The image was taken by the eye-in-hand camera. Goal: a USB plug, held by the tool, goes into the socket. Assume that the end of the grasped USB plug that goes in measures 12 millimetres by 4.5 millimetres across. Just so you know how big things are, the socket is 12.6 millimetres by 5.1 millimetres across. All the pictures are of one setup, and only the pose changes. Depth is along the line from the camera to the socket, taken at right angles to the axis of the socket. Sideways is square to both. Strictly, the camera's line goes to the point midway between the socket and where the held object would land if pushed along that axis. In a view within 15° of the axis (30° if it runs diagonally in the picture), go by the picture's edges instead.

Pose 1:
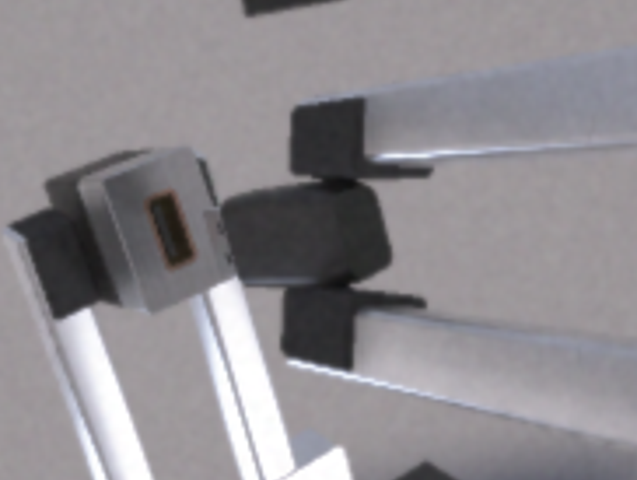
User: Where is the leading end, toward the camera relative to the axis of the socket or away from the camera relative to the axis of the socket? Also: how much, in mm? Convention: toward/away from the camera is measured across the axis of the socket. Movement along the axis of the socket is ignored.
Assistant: away, 5.5 mm
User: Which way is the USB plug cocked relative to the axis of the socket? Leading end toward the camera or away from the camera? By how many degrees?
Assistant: away, 1°
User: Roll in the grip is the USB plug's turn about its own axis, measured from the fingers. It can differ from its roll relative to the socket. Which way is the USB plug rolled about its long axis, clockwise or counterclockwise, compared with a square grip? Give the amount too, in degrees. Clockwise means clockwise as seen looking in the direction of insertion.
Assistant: counterclockwise, 18°

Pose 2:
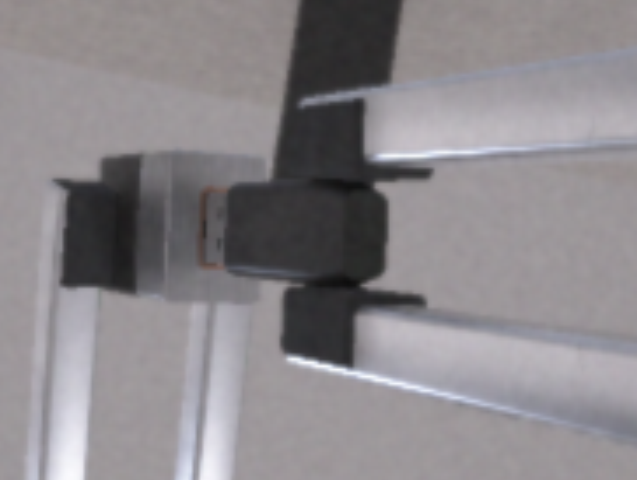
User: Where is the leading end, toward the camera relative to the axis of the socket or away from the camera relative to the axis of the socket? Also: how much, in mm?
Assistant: 0.0 mm
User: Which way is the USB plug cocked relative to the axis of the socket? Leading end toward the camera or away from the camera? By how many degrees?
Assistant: 0°
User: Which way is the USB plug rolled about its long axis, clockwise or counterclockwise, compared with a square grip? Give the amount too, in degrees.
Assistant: 0°

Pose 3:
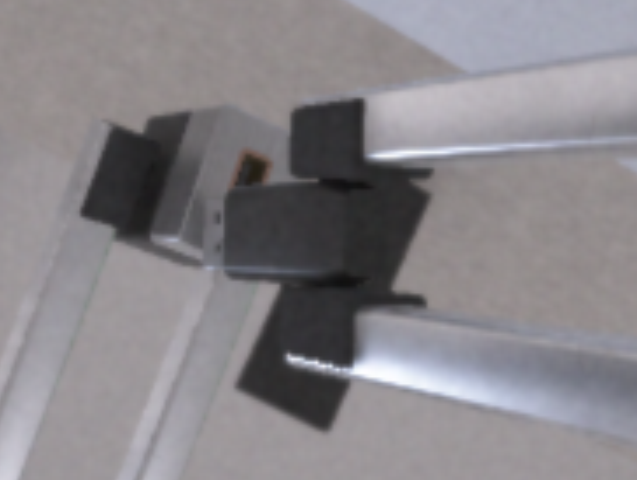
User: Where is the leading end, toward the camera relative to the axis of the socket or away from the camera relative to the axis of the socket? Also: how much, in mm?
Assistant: toward, 7.0 mm
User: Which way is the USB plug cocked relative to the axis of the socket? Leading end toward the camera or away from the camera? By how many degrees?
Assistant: toward, 1°
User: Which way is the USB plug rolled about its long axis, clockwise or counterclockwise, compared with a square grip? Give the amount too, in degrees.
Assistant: 0°

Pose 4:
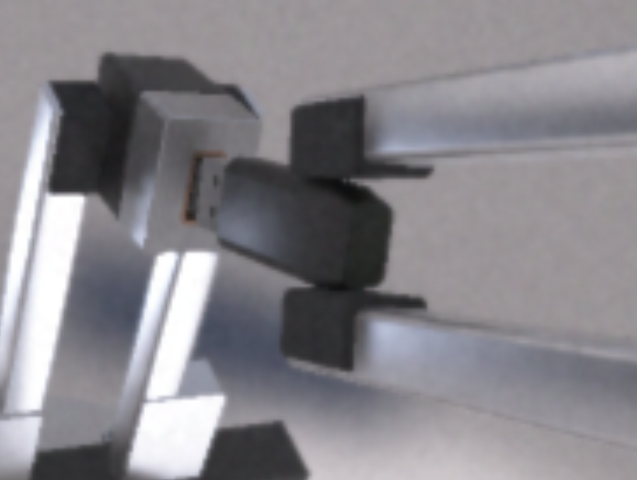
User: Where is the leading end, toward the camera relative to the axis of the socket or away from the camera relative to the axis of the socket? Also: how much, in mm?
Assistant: toward, 1.5 mm
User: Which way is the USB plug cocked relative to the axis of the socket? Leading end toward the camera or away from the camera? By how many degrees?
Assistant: away, 8°
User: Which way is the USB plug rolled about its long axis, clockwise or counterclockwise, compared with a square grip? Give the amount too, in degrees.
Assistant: counterclockwise, 1°

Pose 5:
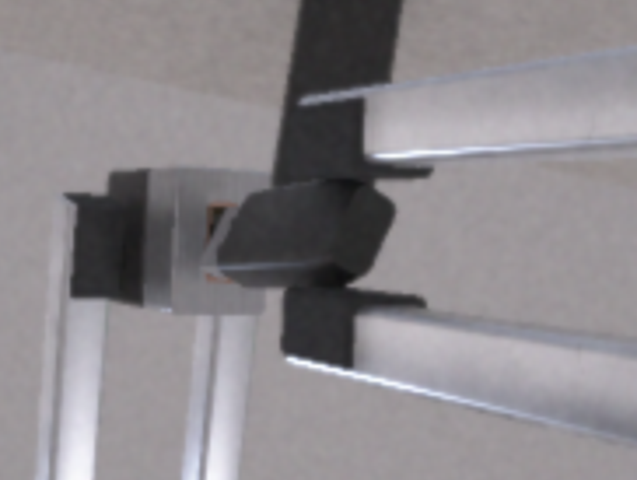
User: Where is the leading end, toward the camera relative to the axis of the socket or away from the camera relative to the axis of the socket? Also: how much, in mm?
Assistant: toward, 2.1 mm
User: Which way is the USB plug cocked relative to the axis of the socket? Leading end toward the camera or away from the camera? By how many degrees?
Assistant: away, 2°
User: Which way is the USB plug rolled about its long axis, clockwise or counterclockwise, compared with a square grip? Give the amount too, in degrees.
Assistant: clockwise, 27°

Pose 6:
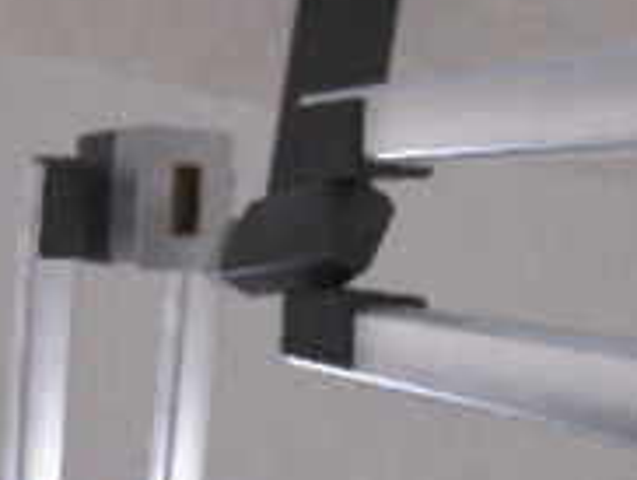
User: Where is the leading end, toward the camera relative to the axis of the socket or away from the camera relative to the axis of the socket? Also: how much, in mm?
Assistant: away, 2.5 mm
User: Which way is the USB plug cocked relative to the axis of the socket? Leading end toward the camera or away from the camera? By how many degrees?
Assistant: away, 3°
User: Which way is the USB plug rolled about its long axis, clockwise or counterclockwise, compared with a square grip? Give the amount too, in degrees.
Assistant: clockwise, 27°

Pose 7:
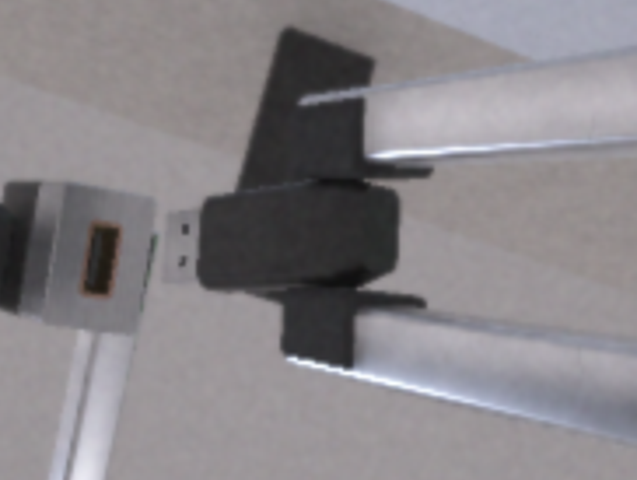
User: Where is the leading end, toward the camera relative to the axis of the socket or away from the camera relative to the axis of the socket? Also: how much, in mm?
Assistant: away, 4.2 mm
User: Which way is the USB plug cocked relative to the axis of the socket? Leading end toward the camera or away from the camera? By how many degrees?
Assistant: toward, 11°
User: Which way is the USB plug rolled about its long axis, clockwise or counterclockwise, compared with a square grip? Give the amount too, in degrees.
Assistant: clockwise, 7°

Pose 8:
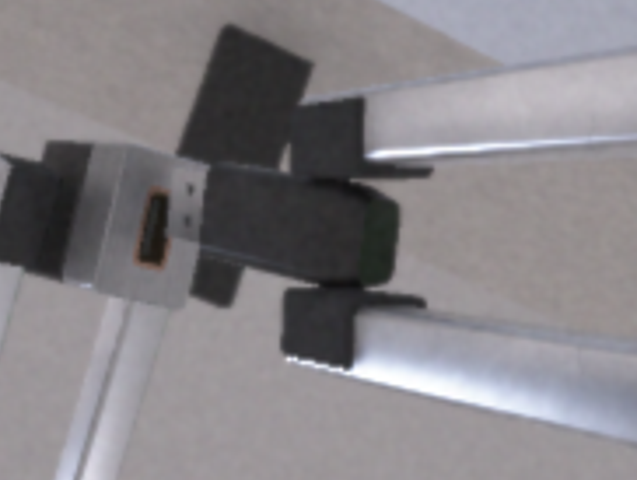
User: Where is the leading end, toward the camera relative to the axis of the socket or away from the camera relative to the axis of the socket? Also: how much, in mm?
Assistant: away, 0.4 mm
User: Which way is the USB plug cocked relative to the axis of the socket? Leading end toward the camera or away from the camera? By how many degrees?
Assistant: toward, 7°
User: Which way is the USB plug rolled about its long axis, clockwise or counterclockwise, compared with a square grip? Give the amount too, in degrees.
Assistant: counterclockwise, 1°
